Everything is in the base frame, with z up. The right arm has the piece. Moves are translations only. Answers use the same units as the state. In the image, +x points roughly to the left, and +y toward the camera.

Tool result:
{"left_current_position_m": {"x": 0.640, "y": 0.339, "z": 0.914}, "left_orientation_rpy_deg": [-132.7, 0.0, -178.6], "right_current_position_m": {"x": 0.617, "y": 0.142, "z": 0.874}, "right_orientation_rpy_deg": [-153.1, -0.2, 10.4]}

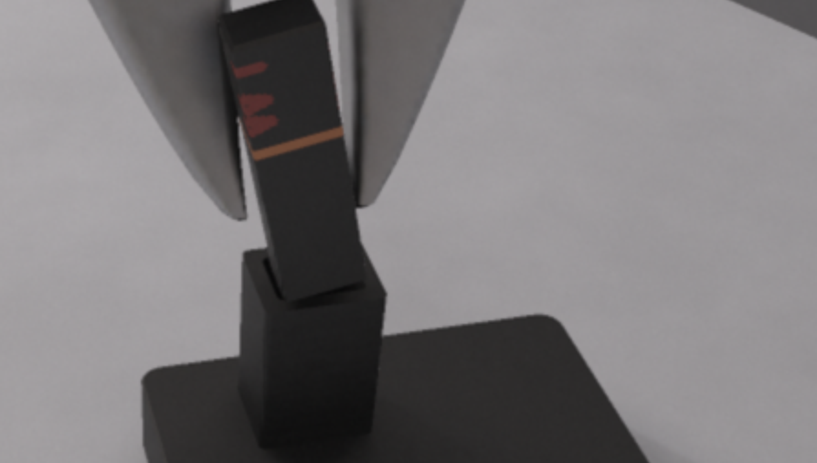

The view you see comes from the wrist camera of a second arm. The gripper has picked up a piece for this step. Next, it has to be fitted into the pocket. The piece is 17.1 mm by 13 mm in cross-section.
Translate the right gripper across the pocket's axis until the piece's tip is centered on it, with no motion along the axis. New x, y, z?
{"x": 0.618, "y": 0.138, "z": 0.874}
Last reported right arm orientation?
[-153.1, -0.2, 10.4]
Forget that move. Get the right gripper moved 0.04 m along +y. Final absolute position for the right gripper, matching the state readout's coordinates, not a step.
{"x": 0.617, "y": 0.182, "z": 0.874}
